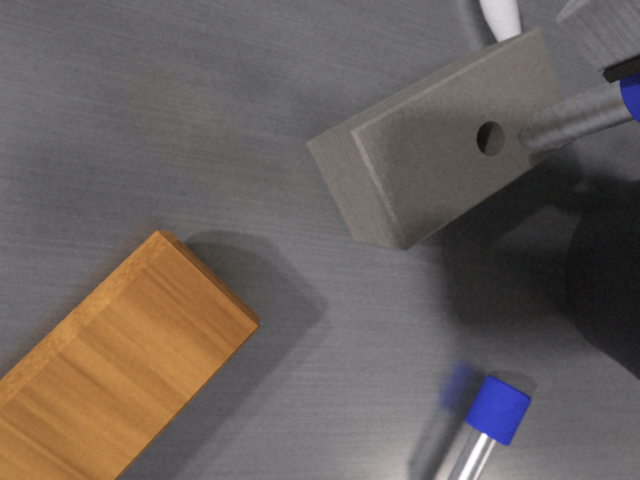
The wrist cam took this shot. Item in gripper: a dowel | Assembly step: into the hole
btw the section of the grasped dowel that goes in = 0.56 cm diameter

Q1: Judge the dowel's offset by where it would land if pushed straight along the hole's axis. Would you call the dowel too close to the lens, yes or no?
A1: Yes
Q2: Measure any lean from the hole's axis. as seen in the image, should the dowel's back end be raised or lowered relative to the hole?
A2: it should be lowered.
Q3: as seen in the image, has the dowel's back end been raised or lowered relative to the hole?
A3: it's been raised.
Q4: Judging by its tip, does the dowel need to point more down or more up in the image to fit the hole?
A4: up
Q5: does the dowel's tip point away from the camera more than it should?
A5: no
